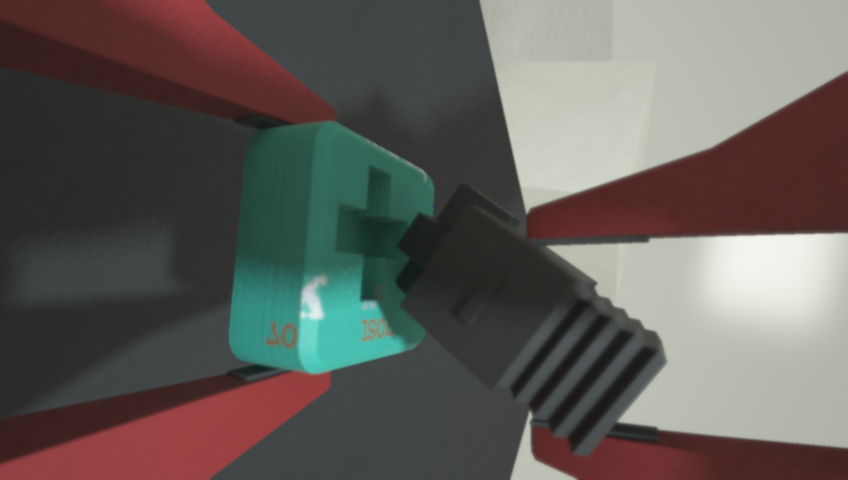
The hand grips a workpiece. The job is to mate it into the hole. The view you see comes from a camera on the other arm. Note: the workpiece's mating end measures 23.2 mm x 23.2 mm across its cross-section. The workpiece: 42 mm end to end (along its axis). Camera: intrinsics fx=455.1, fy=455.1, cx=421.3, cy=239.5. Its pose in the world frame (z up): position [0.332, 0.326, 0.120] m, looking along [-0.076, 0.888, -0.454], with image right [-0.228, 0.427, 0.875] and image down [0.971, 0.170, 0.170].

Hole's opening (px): (376, 234)
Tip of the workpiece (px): (434, 235)
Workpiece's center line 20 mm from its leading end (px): (516, 300)
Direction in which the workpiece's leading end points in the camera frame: [-0.71, -0.57, 0.41]
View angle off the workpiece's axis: 66°
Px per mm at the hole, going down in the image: 5.6
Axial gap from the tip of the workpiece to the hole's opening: 7 mm
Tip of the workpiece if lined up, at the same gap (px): (410, 235)
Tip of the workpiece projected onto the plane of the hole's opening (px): (403, 234)
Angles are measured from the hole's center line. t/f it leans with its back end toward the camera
true
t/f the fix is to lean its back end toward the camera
false
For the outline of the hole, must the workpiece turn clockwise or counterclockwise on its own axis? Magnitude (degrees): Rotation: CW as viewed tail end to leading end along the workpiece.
0°
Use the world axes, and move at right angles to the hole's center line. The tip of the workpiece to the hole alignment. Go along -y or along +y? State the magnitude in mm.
10 mm -y
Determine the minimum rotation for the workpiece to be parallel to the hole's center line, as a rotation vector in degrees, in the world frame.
[2, -34, 0]
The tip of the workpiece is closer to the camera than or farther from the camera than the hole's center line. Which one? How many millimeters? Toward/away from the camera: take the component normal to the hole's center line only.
10 mm farther
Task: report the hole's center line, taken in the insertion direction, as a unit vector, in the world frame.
[0.16, 0.00, -0.99]
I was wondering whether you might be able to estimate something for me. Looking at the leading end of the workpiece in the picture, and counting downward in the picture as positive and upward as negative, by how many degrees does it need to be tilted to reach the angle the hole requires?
+34°
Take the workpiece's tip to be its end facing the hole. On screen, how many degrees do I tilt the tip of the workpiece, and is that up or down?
34°, down
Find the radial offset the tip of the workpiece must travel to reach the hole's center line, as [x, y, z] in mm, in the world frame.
[1.8, -10.1, 0.3]
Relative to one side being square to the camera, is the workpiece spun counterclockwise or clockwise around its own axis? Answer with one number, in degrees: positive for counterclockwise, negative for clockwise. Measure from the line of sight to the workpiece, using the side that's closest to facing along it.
+10
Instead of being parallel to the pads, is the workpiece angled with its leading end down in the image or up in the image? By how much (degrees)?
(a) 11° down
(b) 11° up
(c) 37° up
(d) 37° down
c
